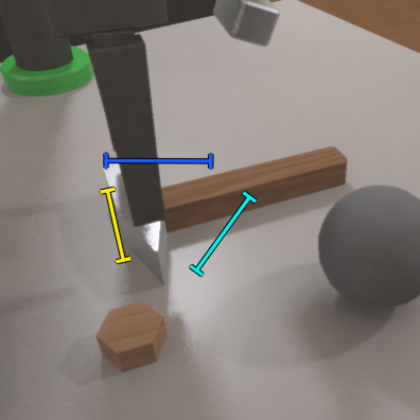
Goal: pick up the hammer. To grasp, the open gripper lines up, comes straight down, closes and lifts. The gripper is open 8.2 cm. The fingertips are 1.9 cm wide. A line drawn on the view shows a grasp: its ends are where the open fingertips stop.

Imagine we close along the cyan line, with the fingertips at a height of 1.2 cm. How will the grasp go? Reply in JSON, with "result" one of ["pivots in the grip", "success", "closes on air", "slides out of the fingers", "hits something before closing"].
{"result": "hits something before closing"}
